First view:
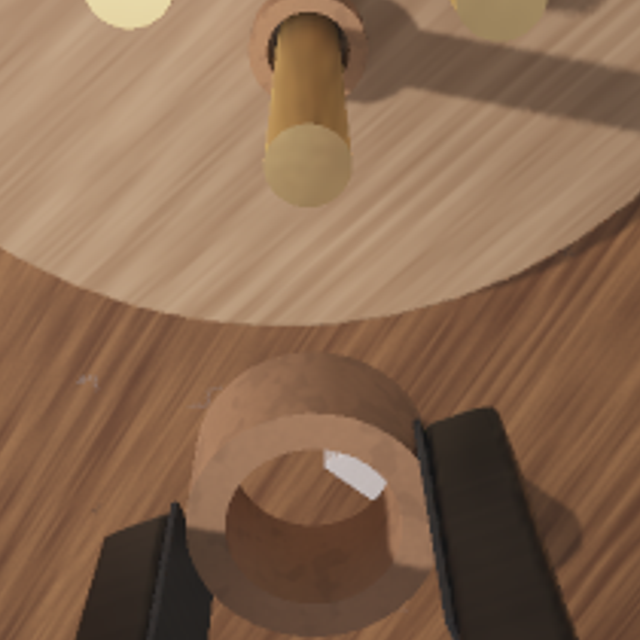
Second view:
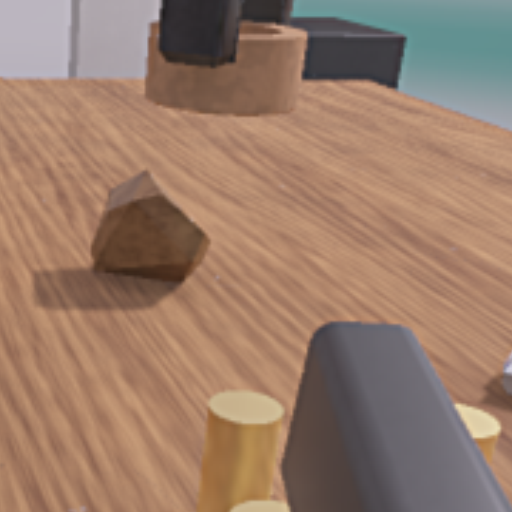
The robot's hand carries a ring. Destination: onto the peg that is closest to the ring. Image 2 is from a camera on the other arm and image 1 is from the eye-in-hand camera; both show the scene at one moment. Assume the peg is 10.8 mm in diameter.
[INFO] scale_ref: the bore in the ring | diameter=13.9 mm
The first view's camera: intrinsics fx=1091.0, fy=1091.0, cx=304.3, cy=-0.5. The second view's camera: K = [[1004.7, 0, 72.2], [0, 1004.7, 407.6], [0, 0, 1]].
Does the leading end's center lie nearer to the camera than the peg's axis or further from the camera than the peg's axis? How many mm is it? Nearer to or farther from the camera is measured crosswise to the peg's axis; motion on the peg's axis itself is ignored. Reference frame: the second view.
5.6 mm further
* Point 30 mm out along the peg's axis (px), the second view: [273, 203]
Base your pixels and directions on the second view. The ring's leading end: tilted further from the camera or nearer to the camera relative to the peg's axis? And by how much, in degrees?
0 degrees
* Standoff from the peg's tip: 41.5 mm
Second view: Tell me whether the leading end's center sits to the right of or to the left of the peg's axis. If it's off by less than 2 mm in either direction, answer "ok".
Left
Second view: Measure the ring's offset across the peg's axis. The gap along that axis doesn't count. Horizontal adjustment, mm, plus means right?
8.6 mm
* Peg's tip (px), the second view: [246, 406]
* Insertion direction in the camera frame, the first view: [0.00, -0.22, 0.98]
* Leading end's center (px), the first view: [312, 455]
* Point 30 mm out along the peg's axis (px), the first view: [307, 283]
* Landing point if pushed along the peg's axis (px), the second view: [189, 383]
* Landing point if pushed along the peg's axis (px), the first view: [311, 244]
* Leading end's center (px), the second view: [219, 101]
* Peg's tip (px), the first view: [308, 166]
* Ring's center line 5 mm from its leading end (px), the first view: [313, 493]
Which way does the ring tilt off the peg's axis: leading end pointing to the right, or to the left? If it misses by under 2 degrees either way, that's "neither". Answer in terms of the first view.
neither
